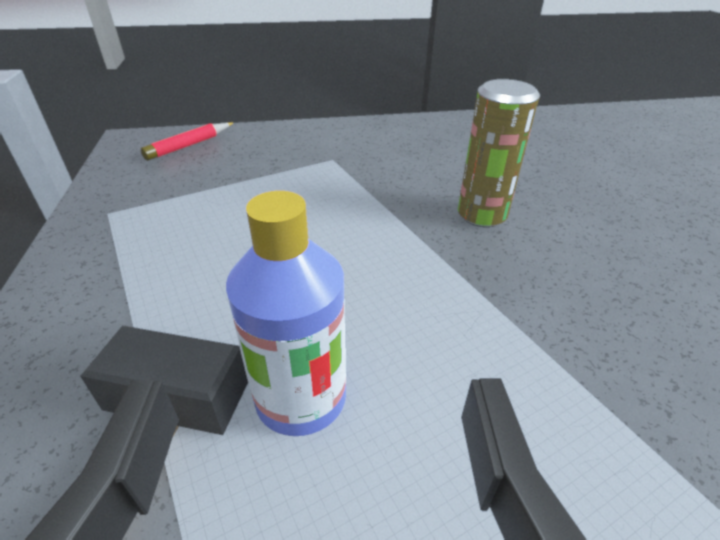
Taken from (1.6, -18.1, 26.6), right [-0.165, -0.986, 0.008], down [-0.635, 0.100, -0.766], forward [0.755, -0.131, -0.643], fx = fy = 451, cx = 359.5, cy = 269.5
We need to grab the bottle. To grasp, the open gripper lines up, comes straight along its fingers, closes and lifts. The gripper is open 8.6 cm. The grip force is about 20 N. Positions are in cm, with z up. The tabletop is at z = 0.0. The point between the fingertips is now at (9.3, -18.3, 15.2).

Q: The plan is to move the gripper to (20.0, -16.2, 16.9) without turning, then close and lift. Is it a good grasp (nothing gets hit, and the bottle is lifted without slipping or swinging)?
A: No.

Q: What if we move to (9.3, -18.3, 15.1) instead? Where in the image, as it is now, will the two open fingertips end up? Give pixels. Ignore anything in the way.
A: (170, 401) and (464, 399)

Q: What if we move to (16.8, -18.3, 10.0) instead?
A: (221, 332) and (397, 331)

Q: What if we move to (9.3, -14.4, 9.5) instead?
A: (99, 506) and (338, 503)

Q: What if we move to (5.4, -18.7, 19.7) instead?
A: (84, 441) and (608, 436)
